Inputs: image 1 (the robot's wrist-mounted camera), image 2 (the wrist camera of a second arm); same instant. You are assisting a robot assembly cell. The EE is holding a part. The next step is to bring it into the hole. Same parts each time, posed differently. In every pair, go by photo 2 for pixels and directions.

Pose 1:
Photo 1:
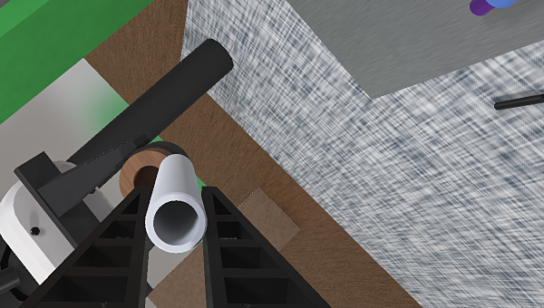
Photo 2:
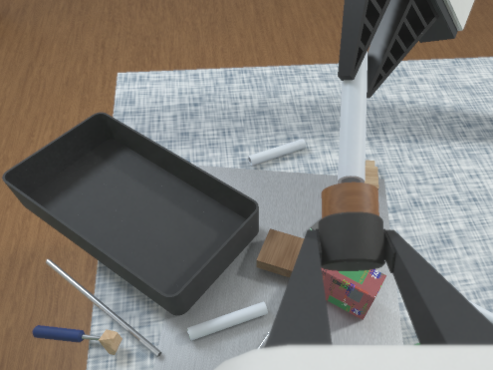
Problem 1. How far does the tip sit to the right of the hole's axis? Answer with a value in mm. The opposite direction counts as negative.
1
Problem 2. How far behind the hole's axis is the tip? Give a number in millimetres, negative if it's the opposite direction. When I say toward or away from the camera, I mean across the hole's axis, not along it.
13
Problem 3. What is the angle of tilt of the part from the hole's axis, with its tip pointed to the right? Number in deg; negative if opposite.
-3
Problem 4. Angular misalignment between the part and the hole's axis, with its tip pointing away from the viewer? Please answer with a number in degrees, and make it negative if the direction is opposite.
-6
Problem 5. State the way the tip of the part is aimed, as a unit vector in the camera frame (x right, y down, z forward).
[-0.08, 0.95, -0.29]
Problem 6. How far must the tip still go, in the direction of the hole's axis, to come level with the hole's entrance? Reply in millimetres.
10 mm

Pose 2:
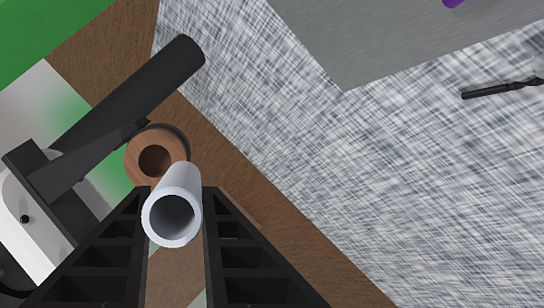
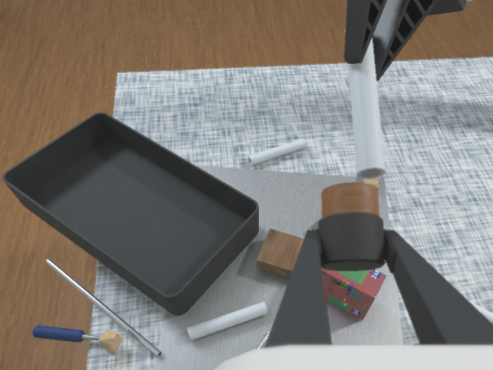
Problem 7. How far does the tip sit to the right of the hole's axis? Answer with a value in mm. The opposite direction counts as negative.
10
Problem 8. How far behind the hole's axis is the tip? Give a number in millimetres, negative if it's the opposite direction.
8
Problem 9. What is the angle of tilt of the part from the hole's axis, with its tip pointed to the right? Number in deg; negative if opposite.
2
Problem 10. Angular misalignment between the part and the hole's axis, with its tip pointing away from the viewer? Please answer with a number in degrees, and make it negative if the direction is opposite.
-1
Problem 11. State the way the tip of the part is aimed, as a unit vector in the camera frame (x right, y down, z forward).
[0.04, 0.97, -0.23]
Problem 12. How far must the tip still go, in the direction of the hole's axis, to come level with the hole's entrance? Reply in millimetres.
11 mm
